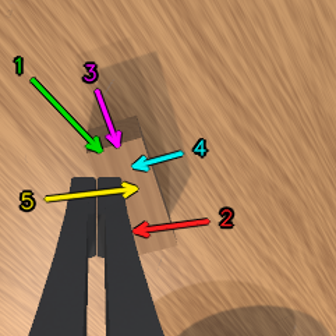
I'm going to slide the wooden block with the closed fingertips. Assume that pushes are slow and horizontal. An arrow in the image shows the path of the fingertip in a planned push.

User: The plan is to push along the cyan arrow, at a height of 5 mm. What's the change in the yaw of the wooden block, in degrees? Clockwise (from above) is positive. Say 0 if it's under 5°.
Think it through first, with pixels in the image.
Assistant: The push goes from (180, 153) to (134, 166).
In the image, it goes mostly left.
The center of mass is at (133, 188). Projected to the push's height, it's at (132, 180).
The push's line passes above the center of mass.
Pushing left, above the center of mass, turns it counterclockwise.
Answer: -17
